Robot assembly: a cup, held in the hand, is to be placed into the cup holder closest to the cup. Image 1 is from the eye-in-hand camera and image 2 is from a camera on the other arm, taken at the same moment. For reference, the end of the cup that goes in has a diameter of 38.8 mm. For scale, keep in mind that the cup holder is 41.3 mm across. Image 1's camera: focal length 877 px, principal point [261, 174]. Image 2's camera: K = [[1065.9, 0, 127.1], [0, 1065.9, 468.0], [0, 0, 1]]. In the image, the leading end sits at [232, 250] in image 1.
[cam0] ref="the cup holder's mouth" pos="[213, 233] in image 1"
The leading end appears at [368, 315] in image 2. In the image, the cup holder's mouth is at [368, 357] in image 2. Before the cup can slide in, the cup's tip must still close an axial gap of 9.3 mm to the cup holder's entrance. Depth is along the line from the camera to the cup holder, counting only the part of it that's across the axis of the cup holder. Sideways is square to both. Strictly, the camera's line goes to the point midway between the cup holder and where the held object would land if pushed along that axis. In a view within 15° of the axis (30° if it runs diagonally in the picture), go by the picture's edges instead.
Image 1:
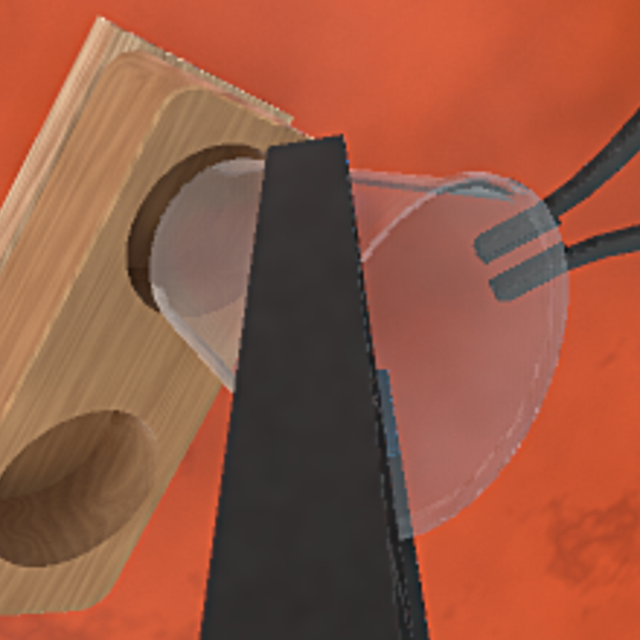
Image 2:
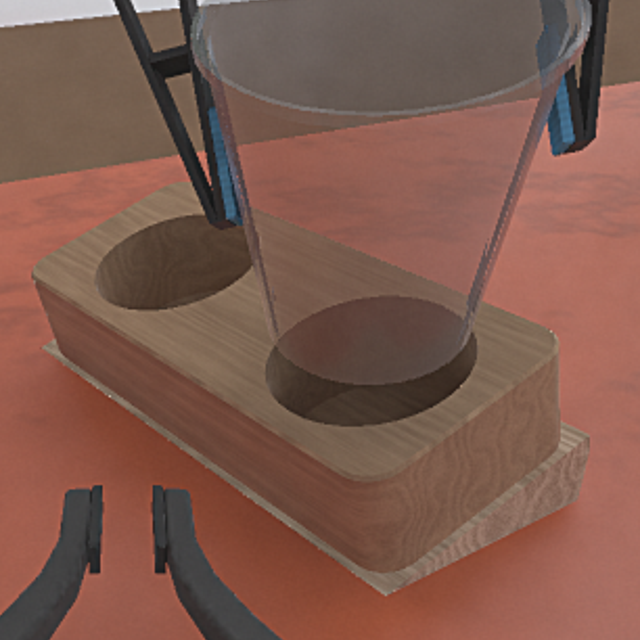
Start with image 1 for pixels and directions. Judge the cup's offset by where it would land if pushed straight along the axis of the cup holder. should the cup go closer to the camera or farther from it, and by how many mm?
farther from the camera, 1.3 mm
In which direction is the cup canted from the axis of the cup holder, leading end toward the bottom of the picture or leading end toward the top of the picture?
Down
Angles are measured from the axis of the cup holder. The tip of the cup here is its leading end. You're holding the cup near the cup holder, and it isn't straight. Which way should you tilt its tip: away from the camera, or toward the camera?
toward
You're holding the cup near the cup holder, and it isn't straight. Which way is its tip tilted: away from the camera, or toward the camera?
away
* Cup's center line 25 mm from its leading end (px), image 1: [309, 289]
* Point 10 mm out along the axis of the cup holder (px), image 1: [238, 254]
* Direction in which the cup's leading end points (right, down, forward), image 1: [-0.60, -0.22, 0.77]
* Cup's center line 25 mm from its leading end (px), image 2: [373, 205]
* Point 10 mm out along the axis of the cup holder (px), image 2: [362, 316]
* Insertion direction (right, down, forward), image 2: [0.26, 0.72, 0.64]
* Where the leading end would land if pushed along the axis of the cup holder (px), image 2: [373, 353]
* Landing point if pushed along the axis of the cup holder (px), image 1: [208, 231]
